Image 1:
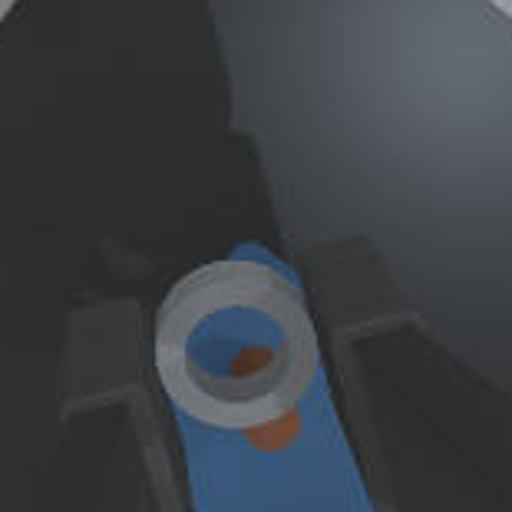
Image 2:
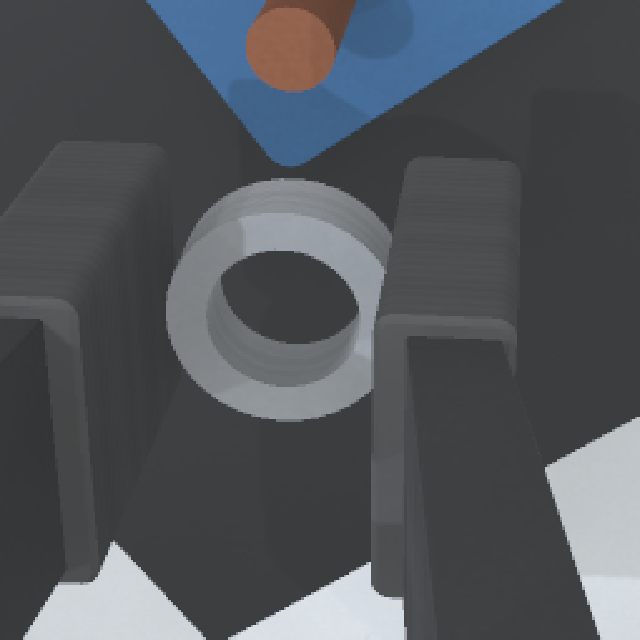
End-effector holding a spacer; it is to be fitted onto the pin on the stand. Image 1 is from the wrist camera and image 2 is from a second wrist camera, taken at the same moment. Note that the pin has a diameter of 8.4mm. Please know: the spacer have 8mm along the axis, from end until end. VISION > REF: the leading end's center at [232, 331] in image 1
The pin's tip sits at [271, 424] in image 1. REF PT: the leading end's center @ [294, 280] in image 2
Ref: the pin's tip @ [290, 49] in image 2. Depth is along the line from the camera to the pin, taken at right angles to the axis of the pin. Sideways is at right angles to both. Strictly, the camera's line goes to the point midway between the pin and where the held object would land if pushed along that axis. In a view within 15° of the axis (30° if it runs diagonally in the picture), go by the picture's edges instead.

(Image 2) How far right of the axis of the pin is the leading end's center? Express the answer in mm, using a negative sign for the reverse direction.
7.8
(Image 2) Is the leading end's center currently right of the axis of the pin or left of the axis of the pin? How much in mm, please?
right, 7.8 mm
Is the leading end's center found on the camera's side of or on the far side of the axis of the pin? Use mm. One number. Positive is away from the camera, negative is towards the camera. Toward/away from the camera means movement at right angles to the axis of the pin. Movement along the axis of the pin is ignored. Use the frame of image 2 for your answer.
17.6
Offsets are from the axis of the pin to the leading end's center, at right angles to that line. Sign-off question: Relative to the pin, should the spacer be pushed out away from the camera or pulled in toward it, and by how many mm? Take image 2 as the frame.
In toward the camera, 17.6 mm
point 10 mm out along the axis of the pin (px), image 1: [279, 455]
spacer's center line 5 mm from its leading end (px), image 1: [235, 346]
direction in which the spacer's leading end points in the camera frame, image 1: [0.06, -0.31, 0.95]
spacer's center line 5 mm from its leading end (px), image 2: [287, 304]
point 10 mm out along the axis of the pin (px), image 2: [273, 86]
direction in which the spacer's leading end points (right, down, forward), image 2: [-0.01, -0.40, 0.92]
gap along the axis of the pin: 9.5 mm
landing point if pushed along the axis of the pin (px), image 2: [308, 235]
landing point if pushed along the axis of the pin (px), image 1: [226, 307]
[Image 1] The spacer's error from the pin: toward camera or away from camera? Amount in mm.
Toward camera, 19.2 mm.
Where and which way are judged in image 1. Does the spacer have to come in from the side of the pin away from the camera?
No
